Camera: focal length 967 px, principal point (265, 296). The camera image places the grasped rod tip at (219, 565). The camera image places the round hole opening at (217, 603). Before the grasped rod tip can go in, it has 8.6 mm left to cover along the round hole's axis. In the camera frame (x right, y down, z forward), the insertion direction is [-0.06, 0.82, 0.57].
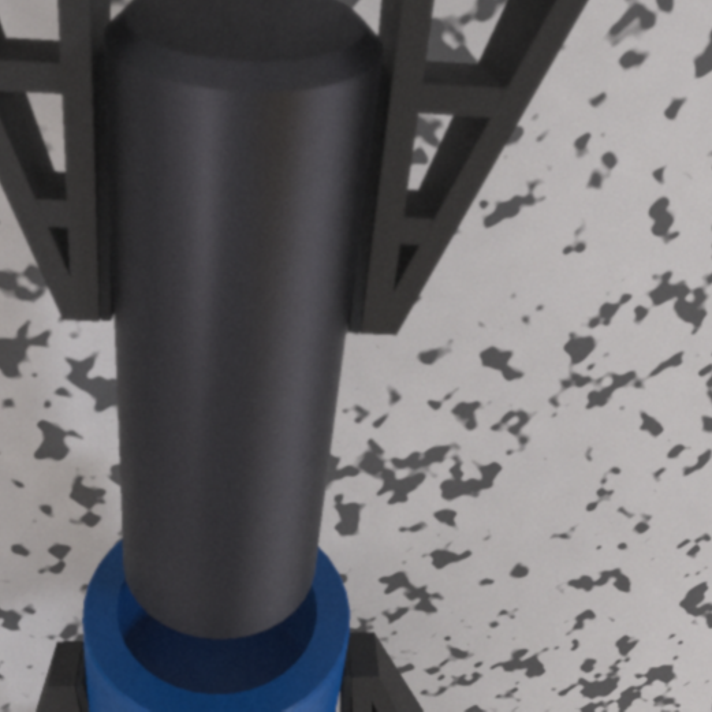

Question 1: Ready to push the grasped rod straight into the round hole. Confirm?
Yes. It's lined up and straight, so push it straight in.
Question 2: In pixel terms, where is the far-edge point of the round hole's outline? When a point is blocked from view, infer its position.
(221, 527)
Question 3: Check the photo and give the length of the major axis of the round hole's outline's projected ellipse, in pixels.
200
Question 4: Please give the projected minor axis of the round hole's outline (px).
166
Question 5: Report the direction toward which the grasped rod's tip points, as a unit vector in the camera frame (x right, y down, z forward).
[-0.06, 0.82, 0.57]
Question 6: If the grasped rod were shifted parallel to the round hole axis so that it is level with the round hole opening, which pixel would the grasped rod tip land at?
(217, 603)
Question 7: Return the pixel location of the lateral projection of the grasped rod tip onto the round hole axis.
(219, 565)
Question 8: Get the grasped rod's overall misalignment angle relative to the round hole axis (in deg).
0
